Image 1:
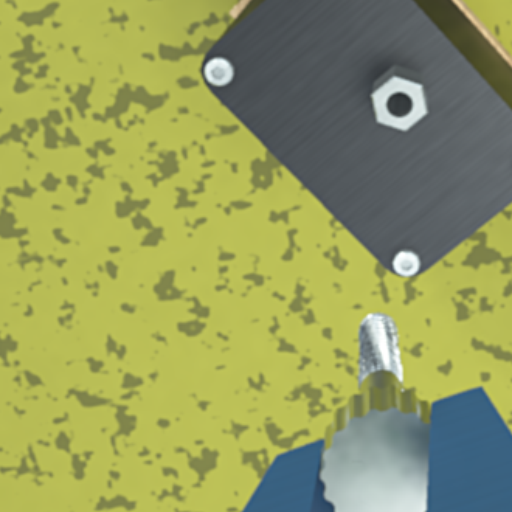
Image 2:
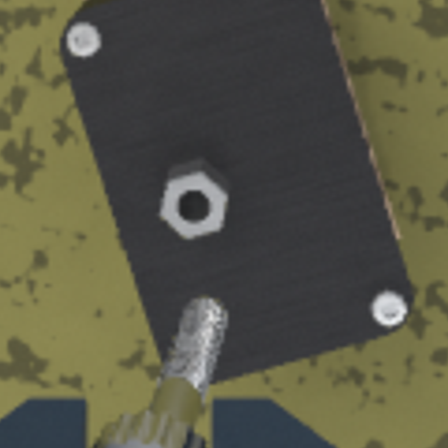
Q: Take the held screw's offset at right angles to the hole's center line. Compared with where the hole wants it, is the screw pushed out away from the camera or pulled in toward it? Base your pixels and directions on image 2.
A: Pulled in
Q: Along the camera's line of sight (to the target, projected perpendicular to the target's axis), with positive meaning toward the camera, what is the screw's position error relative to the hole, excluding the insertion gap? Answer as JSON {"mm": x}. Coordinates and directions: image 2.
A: {"mm": 8.9}
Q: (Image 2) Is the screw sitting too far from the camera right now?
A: No
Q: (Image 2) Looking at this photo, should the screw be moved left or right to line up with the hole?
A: It should be moved left.
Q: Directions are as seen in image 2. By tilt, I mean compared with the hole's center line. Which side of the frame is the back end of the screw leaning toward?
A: Left
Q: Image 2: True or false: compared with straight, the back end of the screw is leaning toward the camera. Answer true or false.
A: false
